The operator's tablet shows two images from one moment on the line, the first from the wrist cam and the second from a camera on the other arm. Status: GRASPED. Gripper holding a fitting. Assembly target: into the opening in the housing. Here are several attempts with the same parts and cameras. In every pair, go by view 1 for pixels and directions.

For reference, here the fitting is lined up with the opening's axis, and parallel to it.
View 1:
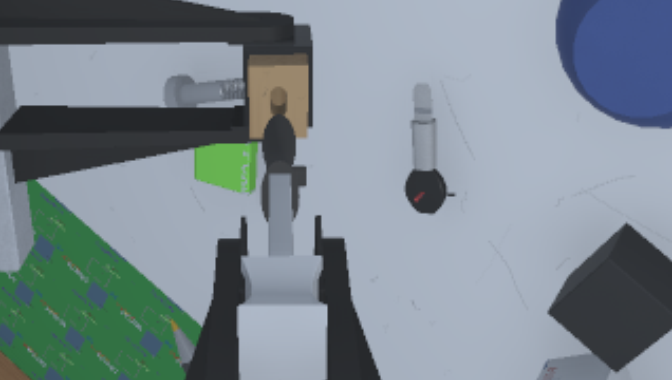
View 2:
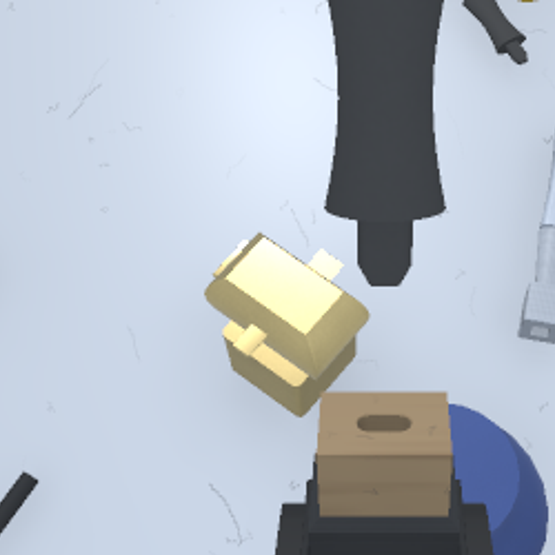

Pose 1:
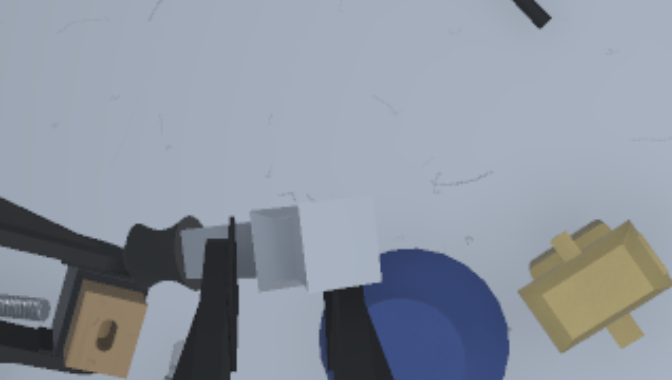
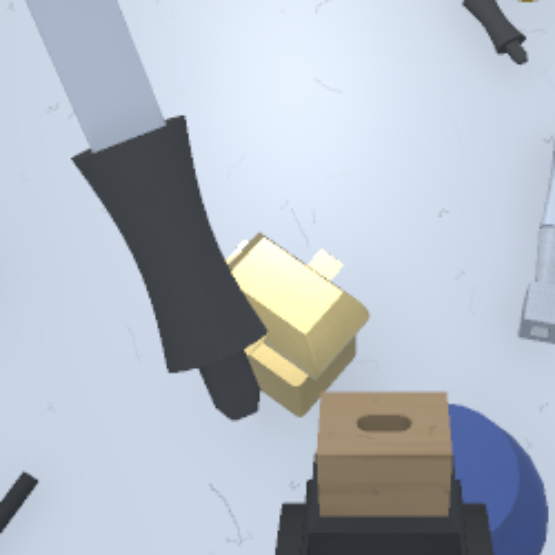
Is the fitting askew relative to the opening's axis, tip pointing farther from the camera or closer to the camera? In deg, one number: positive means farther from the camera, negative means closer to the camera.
9.2
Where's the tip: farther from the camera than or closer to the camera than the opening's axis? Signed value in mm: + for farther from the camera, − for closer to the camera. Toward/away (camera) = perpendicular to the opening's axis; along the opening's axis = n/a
-15.1
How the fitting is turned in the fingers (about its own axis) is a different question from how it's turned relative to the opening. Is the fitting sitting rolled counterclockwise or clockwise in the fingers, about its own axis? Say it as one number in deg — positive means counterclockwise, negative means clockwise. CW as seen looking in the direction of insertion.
7.0
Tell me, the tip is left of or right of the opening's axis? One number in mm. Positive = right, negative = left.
9.0
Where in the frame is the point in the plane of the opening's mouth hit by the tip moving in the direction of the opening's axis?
(126, 255)
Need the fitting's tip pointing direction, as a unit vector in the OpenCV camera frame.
[-0.47, 0.03, 0.88]
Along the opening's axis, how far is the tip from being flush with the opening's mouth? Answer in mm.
1.7 mm
